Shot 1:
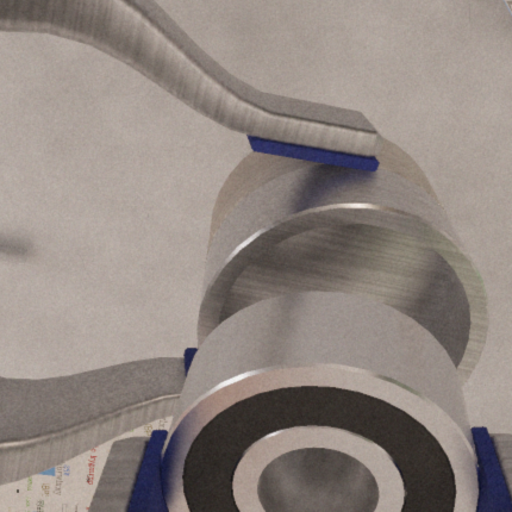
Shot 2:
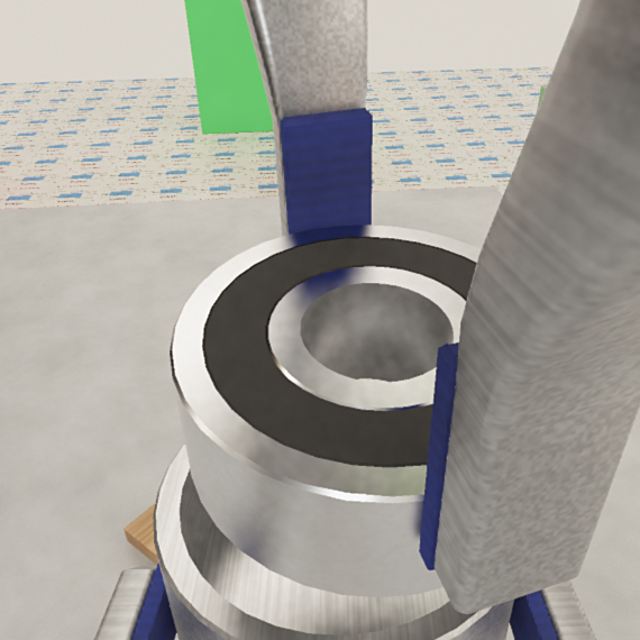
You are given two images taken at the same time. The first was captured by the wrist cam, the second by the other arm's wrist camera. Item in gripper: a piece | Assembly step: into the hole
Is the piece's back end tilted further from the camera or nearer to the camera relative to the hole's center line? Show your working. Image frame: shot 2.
If it were straight, the piece would be seen about 48° from end-on
It's seen about 41° from end-on
Its back end leans 48 - 41 = 7° nearer to the camera, so its leading end points further from the camera
Final answer: nearer
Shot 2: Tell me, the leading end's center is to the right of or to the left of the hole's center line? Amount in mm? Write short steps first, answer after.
Leading end at (368, 426), hole at (341, 484)
Gap along the axis ≈ 12.0 mm
Pushed straight in, it lands at (367, 508)
Its miss has a component of 26.8 px to the right
Scale that way ≈ 8.86 px/mm
Offset = 26.8 / 8.86 = 3.0 mm
Final answer: right, 3.0 mm
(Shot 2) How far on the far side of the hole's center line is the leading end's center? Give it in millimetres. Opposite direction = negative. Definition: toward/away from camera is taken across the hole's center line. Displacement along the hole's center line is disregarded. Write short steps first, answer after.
Shot 2: leading end at (368, 426), hole at (341, 484)
Shot 1: leading end at (322, 408), hole at (345, 336)
Let g be the gap along the axis, d the offset away from shot 2's camera, and s the offset to the right in shot 2
s ≈ 3.0 mm
In shot 2 it looks 5.6 mm out along the axis: 0.69 g + 0.73 d - 0.02 s = 5.6
In shot 1 it looks -4.5 mm across the axis (right is positive): 0.89 d - 0.46 s = -4.5
Solving: g = 11.9 mm, d = -3.5 mm
Final answer: -3.5
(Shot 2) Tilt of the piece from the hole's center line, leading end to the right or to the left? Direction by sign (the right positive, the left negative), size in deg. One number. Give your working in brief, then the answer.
Leading end at (368, 426)
10 mm back along its center line: (374, 352)
If it were straight, that would be at (369, 344)
The difference has a component of 4.6 px to the right
At about 10.94 px/mm, that's 4.6 / 10.94 = 0.4 mm
Its back end leans asin(0.4 / 10) = 2° that way, so its leading end points to the left
Final answer: -2
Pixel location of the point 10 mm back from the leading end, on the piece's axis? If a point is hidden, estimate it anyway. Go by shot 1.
(319, 471)
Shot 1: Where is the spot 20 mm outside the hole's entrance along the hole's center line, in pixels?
(365, 444)
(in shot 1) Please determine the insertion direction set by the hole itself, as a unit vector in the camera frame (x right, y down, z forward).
[-0.07, -0.40, 0.91]
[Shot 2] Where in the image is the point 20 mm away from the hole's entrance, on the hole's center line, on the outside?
(338, 340)
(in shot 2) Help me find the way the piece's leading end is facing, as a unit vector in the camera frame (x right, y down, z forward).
[-0.04, 0.78, 0.63]
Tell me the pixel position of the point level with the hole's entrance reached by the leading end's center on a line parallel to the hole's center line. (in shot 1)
(315, 348)
